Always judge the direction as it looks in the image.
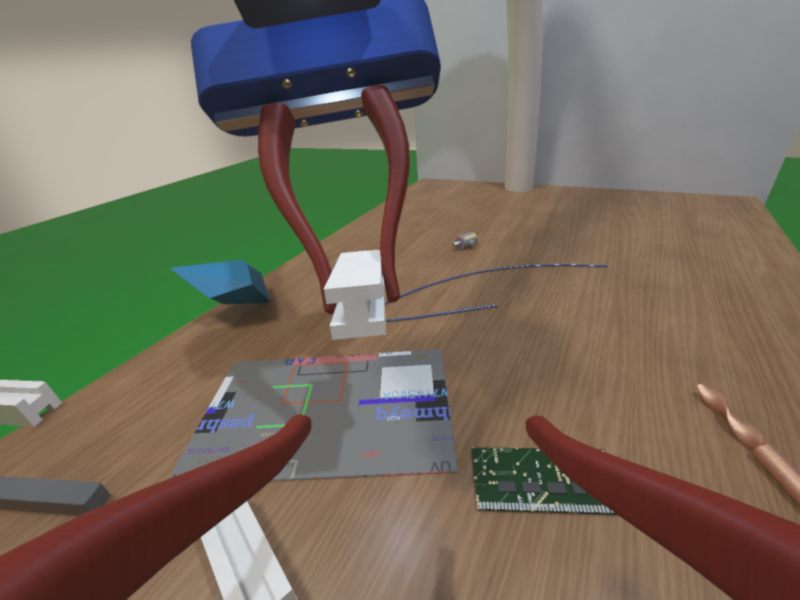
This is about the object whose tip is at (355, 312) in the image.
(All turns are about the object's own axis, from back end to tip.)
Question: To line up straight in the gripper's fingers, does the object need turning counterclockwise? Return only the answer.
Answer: Yes
